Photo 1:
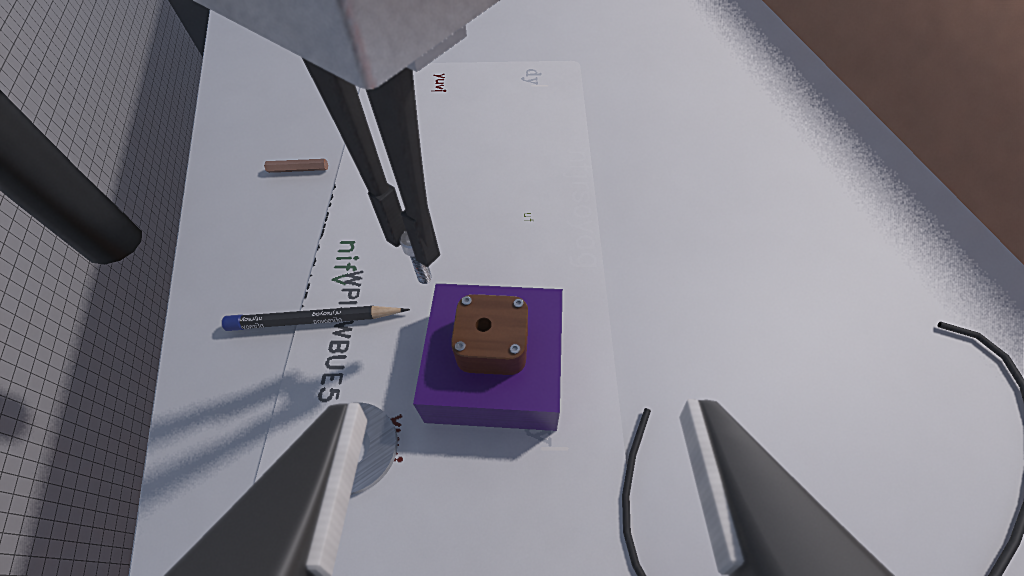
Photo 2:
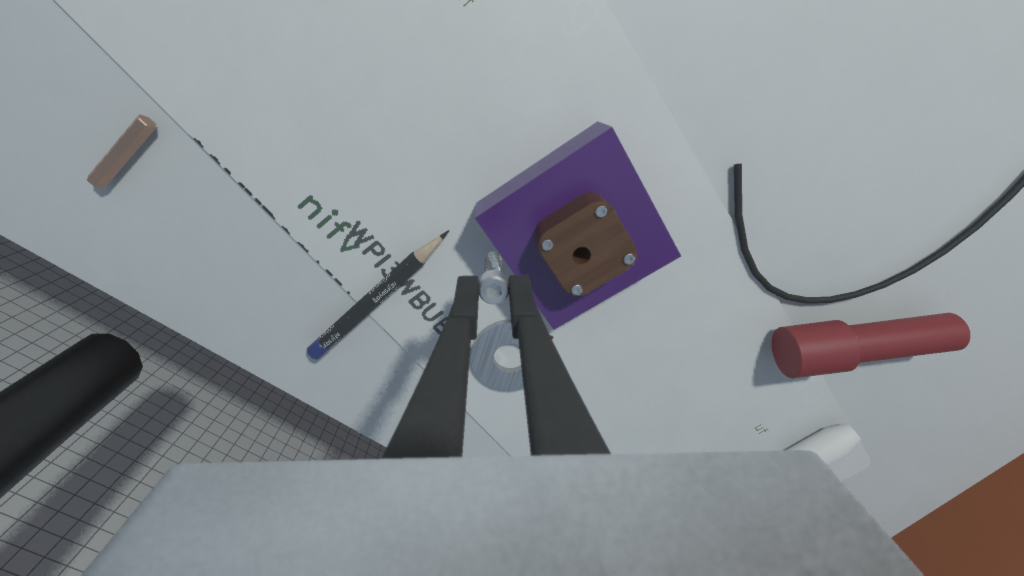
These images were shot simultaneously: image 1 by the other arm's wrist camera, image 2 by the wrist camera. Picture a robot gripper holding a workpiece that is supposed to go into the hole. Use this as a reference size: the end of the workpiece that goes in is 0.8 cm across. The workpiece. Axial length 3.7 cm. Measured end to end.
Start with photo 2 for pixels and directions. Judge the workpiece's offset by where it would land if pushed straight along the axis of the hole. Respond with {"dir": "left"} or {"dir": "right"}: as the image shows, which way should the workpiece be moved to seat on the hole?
{"dir": "right"}

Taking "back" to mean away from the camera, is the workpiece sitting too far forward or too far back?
too far forward

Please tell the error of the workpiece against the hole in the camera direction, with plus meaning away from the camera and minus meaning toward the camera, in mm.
-12.4 mm
